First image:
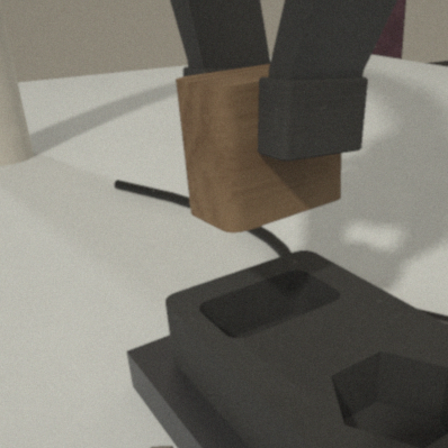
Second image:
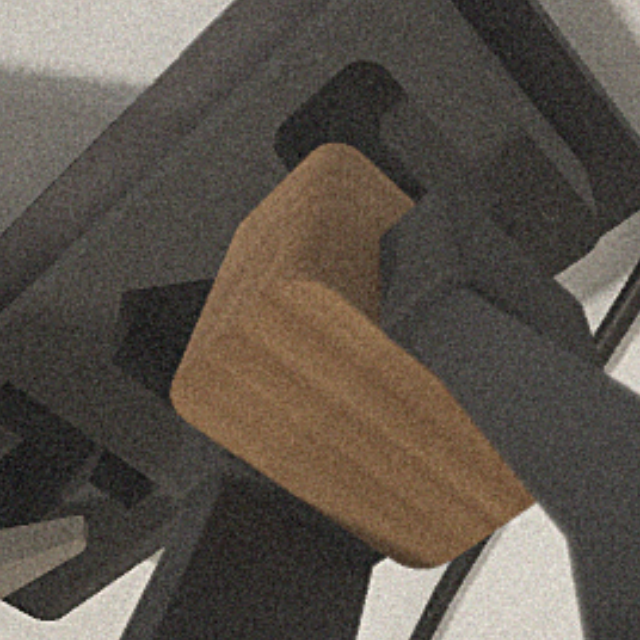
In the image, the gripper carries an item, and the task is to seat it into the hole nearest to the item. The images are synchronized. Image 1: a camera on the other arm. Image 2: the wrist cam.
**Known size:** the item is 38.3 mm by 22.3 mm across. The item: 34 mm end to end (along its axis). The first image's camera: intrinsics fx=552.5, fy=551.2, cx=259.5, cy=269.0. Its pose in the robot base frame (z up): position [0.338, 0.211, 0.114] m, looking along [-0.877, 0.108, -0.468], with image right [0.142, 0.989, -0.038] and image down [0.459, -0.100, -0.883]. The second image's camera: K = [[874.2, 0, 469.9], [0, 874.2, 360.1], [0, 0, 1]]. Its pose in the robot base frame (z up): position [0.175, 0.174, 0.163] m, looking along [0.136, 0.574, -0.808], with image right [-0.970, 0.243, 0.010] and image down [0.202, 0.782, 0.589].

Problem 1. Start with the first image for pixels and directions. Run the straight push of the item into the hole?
Not yet. Twist the item 3° clockwise, as seen from its rear end. Then guide it straight in.
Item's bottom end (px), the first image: (267, 204)
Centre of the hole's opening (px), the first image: (270, 300)
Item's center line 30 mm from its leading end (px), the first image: (261, 88)
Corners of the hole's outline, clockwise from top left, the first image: (193, 305), (299, 267), (347, 296), (234, 342)
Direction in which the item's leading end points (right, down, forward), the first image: [0.05, 0.89, 0.45]
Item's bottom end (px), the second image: (385, 281)
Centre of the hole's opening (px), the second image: (398, 185)
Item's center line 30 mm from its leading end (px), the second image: (370, 420)
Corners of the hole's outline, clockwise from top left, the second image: (260, 142), (366, 46), (526, 226), (424, 301)
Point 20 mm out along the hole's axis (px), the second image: (390, 244)
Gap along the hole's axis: 30.5 mm
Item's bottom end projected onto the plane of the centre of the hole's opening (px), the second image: (398, 186)
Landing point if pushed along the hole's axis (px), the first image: (270, 300)
